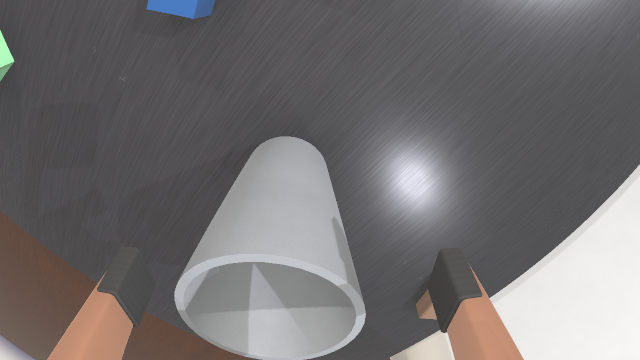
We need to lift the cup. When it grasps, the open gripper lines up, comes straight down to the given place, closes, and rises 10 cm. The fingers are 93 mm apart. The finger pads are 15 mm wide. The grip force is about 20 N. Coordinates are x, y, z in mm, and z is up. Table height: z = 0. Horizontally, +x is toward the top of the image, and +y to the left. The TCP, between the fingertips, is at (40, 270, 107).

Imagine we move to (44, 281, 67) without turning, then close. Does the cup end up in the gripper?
No
